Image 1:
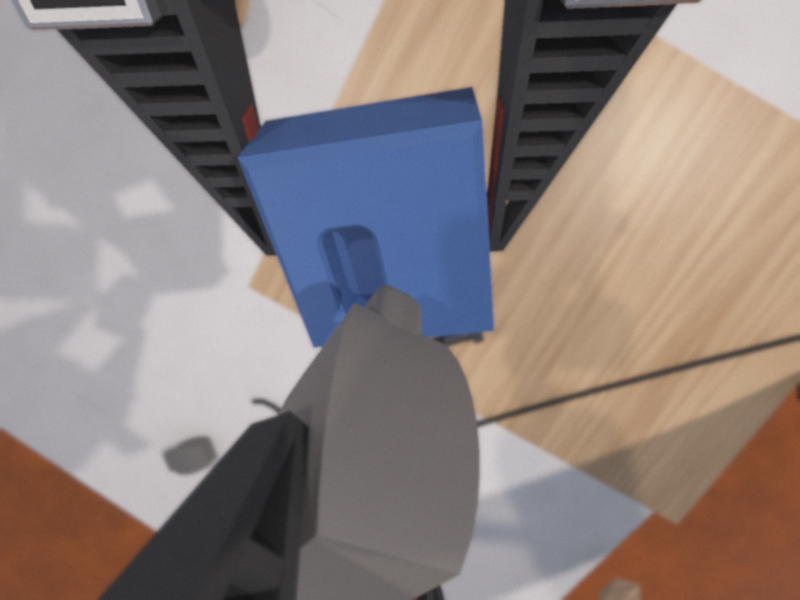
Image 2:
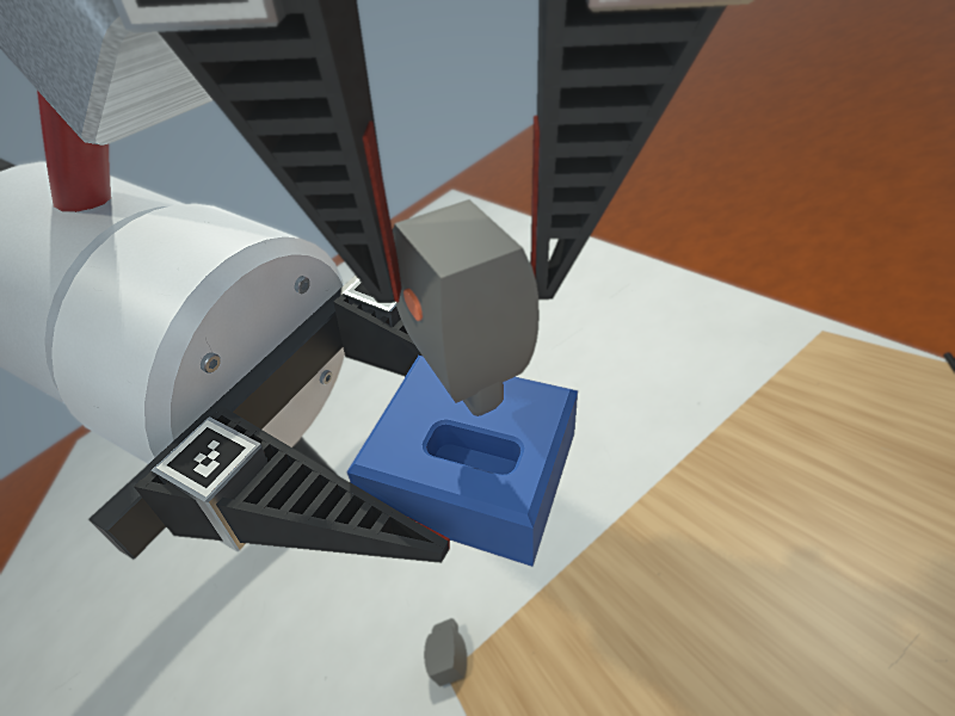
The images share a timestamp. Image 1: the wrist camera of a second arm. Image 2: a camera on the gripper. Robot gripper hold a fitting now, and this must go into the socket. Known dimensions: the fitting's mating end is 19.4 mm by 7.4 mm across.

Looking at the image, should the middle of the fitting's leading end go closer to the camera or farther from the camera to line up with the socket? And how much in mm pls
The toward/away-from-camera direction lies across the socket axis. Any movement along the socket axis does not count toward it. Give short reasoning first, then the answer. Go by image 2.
Image 2: leading end at [469, 387], socket at [472, 446]
Image 1: leading end at [374, 322], socket at [357, 278]
Let g be the gap along the axis, d the offset away from image 2's camera, and s the offset to the right in image 2
s ≈ 0.9 mm
In image 2 it looks 12.6 mm out along the axis: 0.59 g + 0.8 d = 12.6
In image 1 it looks 6.5 mm out along the axis: 0.61 g - 0.58 d + 0.54 s = 6.5
Solving: g = 14.6 mm, d = 5.0 mm
=> 5.0 mm closer
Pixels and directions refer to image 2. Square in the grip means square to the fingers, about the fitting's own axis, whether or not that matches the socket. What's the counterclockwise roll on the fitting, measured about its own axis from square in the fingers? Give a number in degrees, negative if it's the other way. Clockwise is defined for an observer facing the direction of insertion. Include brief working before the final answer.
Across its leading end, its midline runs from [457, 393] to [482, 382]
Square in the fingers, that would run from [455, 387] to [484, 387]
So it's rolled about 30° counterclockwise
=> 30
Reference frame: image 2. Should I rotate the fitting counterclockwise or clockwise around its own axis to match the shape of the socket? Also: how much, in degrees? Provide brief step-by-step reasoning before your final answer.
Across its leading end, its midline runs from [457, 393] to [482, 382]
Matched to the socket, that would run from [464, 397] to [474, 377]
So it's rolled about 41° clockwise
=> 41° counterclockwise
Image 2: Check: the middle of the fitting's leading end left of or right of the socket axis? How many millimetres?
0.9 mm right
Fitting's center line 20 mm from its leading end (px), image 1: [363, 427]
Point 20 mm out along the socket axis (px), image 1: [343, 354]
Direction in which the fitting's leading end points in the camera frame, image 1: [0.03, -0.65, 0.76]
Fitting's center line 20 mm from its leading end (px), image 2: [463, 318]
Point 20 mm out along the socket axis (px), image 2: [465, 388]
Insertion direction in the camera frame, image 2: [0.07, 0.71, 0.70]
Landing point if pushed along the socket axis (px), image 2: [474, 429]
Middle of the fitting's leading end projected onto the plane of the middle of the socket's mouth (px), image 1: [380, 270]
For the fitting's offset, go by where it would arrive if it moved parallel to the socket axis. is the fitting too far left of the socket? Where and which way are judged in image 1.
no
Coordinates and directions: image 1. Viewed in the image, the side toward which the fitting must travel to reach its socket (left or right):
Left
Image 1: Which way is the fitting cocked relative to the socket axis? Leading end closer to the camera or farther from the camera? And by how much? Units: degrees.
1° closer
